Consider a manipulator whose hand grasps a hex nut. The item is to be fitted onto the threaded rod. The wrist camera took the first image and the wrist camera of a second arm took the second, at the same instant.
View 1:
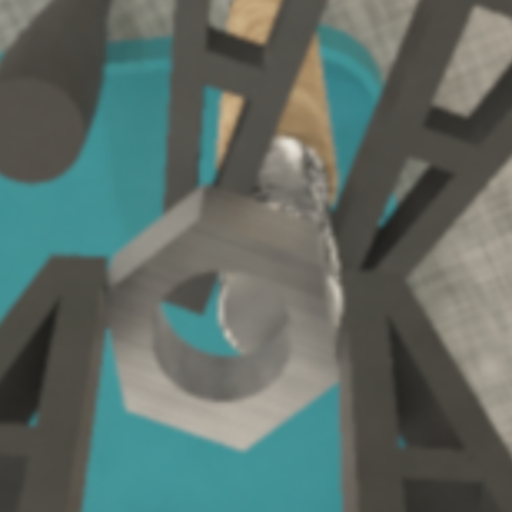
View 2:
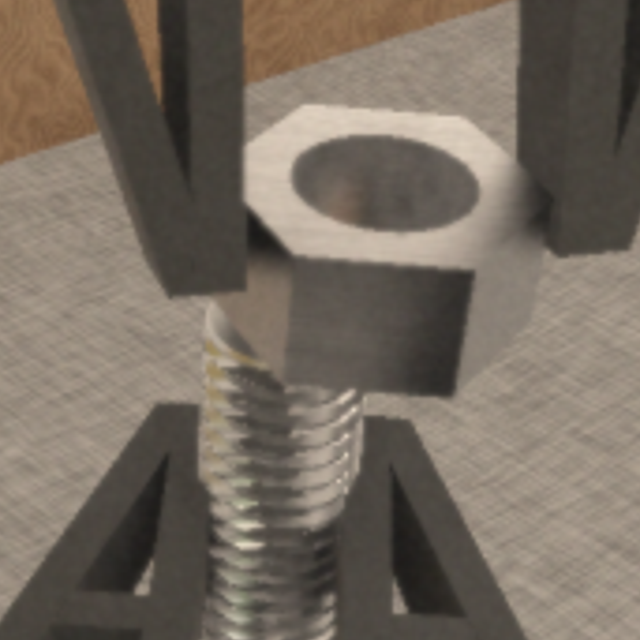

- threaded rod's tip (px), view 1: (280, 310)
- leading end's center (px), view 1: (226, 294)
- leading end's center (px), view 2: (368, 310)
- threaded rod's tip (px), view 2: (288, 318)
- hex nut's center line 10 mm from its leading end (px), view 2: (384, 184)
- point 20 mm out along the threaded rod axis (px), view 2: (306, 56)
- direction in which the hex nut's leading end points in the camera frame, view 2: [-0.05, 0.78, 0.62]
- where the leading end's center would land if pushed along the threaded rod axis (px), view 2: (366, 325)
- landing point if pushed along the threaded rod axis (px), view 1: (226, 289)

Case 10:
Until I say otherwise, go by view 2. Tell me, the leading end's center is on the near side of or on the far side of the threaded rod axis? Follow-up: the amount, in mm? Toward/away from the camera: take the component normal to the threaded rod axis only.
near side, 0.1 mm

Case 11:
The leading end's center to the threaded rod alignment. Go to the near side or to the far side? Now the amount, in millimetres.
far side, 0.1 mm

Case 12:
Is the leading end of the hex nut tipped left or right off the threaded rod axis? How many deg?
left, 1°

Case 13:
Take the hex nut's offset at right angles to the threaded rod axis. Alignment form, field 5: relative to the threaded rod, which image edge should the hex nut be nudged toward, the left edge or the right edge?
Left edge
